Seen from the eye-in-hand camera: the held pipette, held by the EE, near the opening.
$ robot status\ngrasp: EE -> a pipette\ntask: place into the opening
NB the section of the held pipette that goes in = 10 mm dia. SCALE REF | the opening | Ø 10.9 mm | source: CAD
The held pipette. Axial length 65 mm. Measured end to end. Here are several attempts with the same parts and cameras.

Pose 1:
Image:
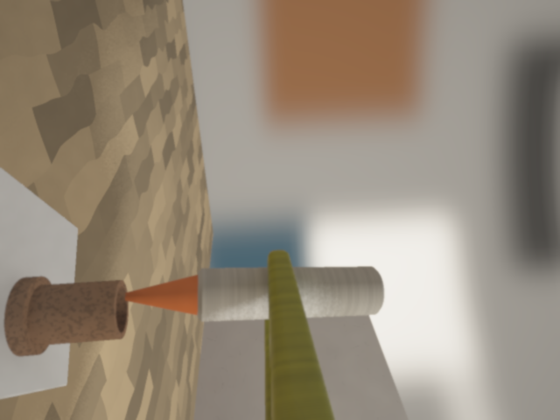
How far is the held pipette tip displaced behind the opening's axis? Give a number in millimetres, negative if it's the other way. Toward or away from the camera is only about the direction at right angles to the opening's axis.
1.3

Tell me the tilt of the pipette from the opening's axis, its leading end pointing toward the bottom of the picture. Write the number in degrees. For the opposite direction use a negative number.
-2

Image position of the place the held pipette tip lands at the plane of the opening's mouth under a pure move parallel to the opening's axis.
(123, 296)

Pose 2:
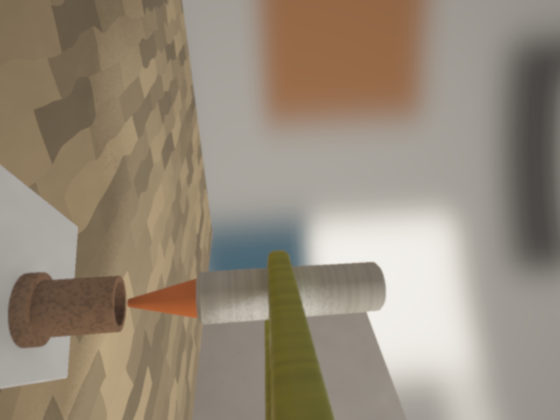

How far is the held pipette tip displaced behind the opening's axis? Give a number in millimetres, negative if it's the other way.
0.0

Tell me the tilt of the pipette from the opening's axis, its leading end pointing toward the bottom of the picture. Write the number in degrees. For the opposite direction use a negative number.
0

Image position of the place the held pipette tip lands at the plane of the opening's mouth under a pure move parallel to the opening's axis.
(119, 303)

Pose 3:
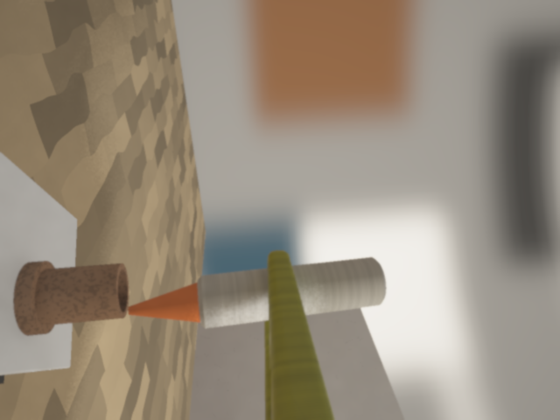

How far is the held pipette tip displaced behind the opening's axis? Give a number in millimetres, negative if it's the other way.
-2.7

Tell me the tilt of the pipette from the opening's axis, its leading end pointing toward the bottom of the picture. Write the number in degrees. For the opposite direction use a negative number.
2

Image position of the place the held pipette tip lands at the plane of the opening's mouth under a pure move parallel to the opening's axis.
(120, 311)

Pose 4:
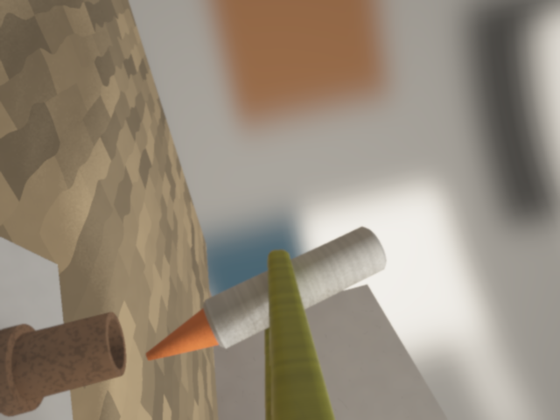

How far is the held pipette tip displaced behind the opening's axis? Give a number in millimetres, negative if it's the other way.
13.1

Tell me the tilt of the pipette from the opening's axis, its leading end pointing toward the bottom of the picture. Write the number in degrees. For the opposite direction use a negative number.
11

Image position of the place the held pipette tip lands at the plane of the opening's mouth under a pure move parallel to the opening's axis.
(134, 360)

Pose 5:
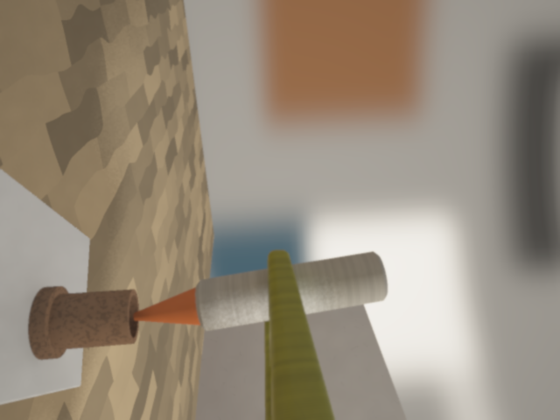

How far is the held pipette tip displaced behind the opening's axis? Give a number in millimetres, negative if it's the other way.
-0.2

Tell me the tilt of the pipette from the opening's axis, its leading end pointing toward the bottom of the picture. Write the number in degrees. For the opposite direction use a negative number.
5

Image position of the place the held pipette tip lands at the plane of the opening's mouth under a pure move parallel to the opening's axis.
(133, 316)

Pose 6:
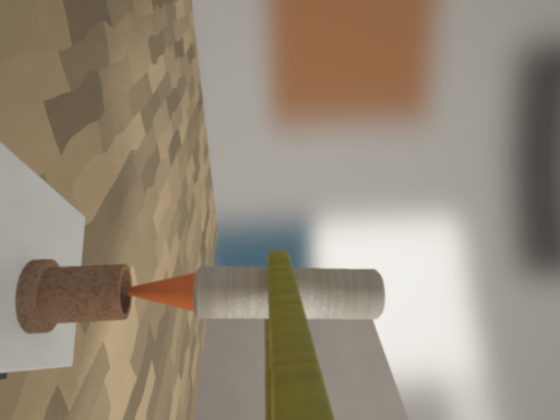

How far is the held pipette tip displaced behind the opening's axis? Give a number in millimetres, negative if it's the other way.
1.5

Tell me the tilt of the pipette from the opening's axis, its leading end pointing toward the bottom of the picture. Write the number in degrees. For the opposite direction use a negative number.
-3

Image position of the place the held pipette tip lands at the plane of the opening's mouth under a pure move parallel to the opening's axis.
(127, 291)
